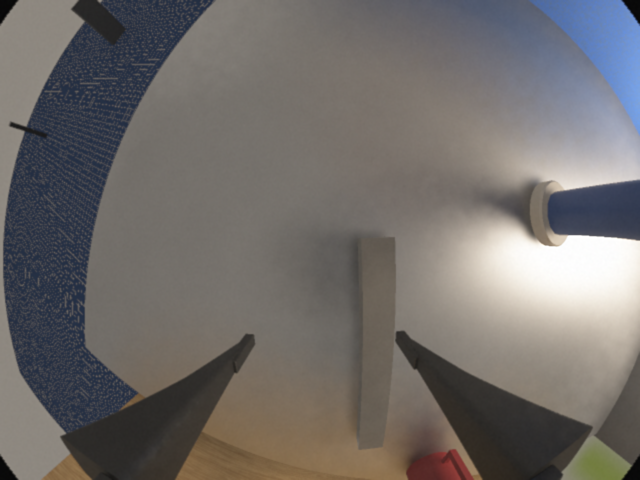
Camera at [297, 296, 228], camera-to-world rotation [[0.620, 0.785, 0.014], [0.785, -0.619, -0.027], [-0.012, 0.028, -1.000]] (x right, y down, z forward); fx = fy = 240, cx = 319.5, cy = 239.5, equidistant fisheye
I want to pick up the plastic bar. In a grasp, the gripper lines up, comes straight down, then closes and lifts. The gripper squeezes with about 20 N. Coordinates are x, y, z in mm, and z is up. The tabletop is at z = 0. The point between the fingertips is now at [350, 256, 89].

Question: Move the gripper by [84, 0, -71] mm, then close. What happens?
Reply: It's held firmly, and lifts cleanly.
